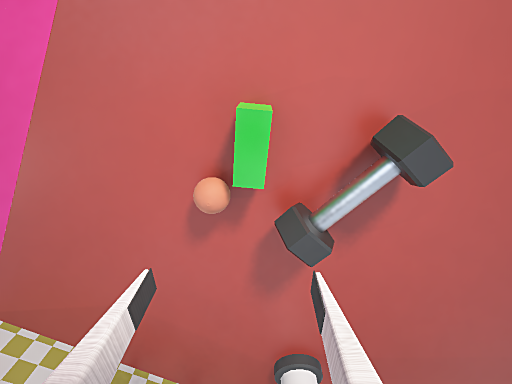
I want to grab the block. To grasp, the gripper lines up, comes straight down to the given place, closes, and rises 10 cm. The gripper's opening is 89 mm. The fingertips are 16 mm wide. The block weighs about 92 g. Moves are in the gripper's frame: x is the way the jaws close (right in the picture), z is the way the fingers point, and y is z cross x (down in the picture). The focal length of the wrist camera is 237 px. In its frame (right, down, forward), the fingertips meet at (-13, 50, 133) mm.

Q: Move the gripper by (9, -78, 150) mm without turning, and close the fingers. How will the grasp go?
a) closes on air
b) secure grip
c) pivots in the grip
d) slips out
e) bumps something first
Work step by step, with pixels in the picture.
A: Open fingertips: (209, 103) and (300, 103)
Their height above the table: 12 mm
Way in: clear.
The fingers overlap it by 30 mm from their tips.
Width at the pads: 31 mm
Once gripped, the pads press on it head-on.
Weight: about 92 g
Center of mass: (251, 145), 37 mm horizontally from the middle of where it's gripped
The pads can hold that.
Answer: b

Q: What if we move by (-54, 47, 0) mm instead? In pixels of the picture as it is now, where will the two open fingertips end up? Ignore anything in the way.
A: (87, 328) and (221, 331)

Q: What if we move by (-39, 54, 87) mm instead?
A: (162, 249) and (250, 250)

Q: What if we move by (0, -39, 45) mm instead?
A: (170, 183) and (305, 184)

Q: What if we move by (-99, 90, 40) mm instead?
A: (83, 315) and (181, 317)

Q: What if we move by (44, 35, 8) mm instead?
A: (236, 308) and (372, 311)

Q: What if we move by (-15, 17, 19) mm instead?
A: (148, 274) and (281, 276)

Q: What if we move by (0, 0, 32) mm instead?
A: (173, 242) and (302, 244)

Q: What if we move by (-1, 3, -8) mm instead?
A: (146, 294) and (311, 297)
